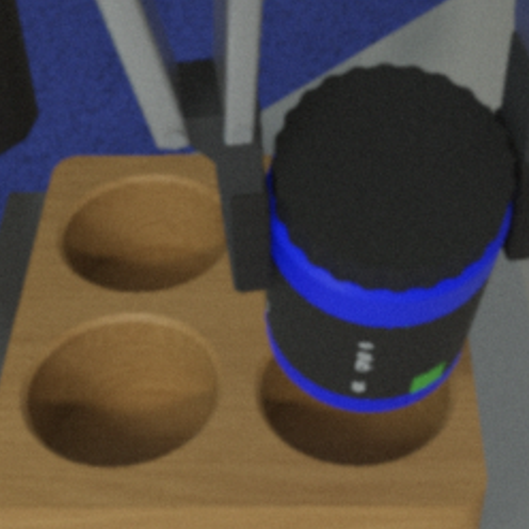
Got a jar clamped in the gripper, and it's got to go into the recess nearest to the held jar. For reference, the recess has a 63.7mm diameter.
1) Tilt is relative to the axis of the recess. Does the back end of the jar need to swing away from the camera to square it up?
Yes
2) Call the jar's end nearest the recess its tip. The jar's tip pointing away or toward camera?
away
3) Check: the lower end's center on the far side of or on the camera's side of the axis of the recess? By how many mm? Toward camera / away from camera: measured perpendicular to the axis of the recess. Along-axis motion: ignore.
Camera's side, 4.9 mm
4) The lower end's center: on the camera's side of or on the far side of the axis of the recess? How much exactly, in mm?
Camera's side, 4.9 mm
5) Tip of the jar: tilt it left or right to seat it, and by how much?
Right by 3.3°
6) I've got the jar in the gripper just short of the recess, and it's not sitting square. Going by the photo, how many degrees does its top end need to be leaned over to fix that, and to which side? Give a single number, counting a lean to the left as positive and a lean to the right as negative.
3.3°
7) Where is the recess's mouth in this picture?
(355, 384)
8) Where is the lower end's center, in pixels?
(365, 320)
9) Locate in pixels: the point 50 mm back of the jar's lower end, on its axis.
(379, 242)
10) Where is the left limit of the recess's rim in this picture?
(260, 381)
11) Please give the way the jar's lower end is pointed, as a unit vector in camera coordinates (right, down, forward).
[-0.04, 0.45, 0.89]
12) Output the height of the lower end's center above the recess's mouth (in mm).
36.3 mm
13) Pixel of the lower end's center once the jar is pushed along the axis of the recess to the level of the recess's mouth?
(362, 396)
